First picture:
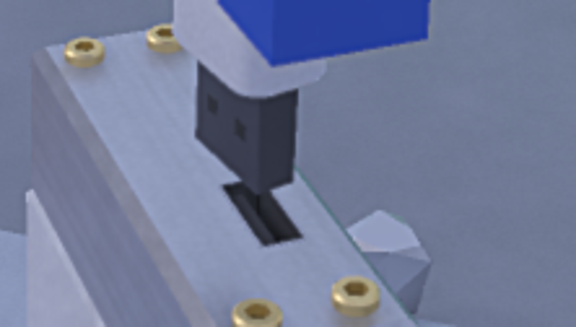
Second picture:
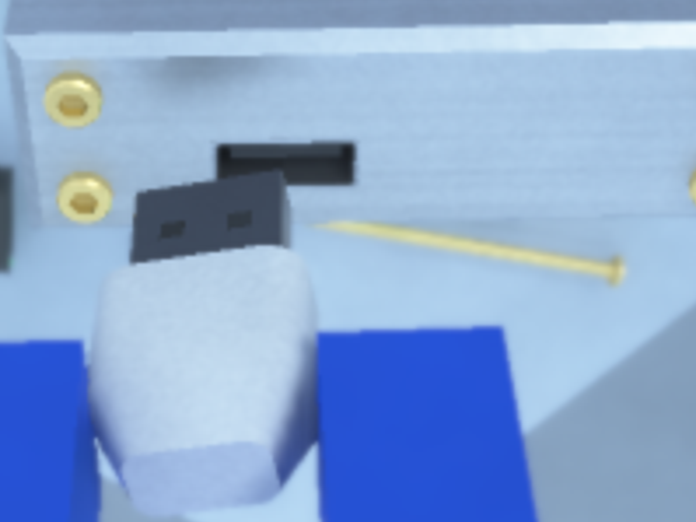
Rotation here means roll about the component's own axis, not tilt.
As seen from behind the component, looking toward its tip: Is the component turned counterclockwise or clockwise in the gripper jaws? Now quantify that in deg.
counterclockwise, 10°

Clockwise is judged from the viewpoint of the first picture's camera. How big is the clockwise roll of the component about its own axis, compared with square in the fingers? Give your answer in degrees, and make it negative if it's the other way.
-10
